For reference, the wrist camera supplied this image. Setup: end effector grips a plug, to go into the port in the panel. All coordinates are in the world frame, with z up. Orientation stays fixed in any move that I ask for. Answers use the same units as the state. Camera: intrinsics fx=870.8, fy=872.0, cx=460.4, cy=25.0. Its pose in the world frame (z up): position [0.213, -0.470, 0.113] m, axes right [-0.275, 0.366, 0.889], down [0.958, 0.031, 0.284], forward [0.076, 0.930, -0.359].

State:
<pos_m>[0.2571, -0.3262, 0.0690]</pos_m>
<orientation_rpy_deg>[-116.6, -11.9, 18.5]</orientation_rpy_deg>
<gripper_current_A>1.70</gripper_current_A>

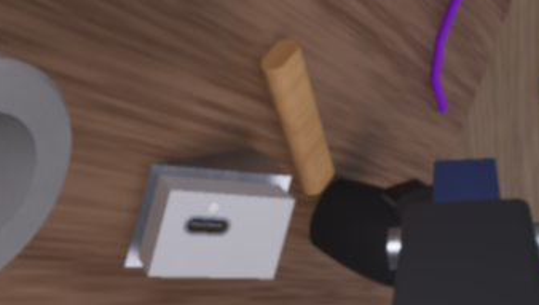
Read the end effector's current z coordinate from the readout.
0.0690

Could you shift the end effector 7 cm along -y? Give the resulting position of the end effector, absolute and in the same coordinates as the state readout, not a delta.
[0.2571, -0.3962, 0.0690]

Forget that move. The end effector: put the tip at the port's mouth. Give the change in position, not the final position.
[0.0224, -0.0014, -0.0385]
